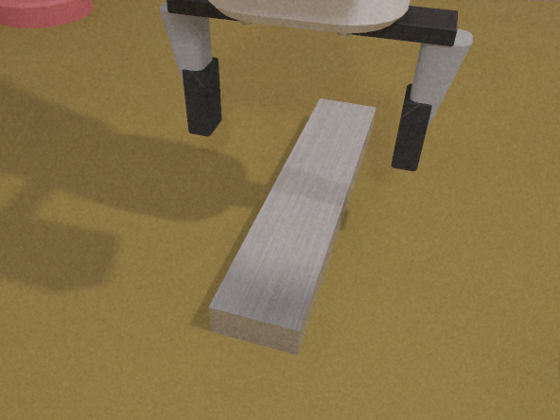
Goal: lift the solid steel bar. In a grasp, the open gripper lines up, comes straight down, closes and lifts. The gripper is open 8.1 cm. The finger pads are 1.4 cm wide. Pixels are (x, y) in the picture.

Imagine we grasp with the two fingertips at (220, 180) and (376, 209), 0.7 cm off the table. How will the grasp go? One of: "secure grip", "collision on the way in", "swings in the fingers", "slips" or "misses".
secure grip
